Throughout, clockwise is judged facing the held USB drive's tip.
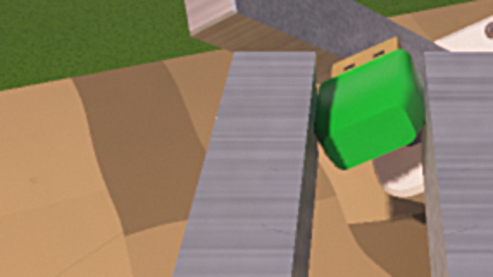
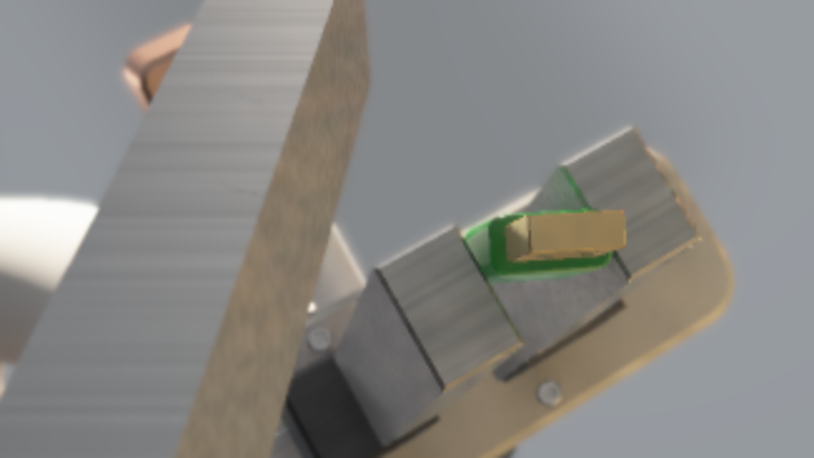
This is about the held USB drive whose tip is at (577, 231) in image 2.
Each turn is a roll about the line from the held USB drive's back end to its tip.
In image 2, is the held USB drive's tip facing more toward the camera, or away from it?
Toward
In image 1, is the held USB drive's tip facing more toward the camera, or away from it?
Away
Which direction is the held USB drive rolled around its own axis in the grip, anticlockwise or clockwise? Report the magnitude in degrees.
Clockwise, 25°
